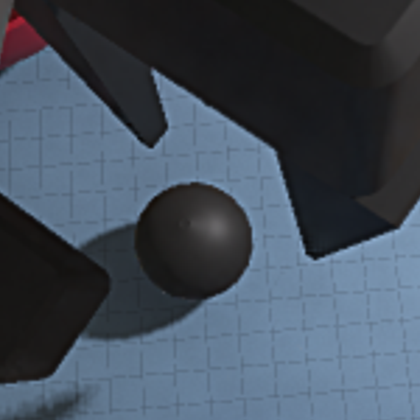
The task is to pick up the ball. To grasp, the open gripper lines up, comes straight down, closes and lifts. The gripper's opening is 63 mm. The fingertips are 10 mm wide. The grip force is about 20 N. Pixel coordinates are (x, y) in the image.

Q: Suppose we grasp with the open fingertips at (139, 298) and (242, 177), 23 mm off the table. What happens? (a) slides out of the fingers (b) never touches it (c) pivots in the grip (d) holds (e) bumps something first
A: d
